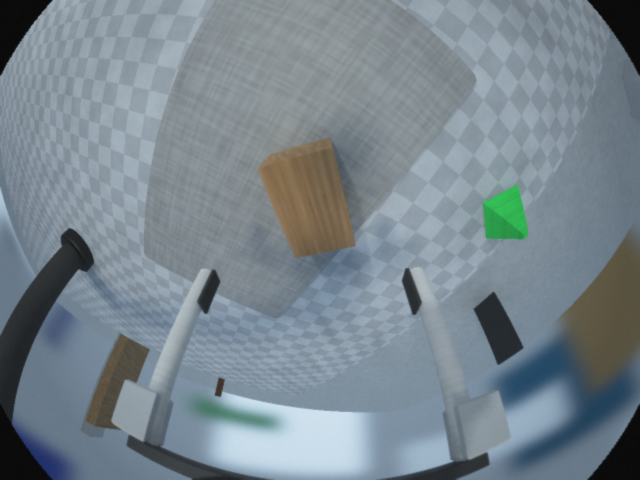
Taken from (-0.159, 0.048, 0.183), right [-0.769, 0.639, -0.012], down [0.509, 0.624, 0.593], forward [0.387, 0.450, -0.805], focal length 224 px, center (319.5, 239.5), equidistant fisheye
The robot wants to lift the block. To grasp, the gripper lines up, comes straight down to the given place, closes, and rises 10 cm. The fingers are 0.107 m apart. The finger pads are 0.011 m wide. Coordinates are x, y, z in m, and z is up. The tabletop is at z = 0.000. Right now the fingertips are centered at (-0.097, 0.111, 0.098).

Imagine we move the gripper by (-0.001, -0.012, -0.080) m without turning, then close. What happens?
It's held firmly, and lifts cleanly.

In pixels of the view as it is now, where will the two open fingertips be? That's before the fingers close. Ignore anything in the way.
(242, 199) and (370, 195)

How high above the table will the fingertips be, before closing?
0.018 m

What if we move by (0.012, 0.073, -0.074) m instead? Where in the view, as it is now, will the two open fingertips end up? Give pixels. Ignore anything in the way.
(297, 268) and (403, 266)

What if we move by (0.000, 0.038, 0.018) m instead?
(259, 331) and (432, 325)
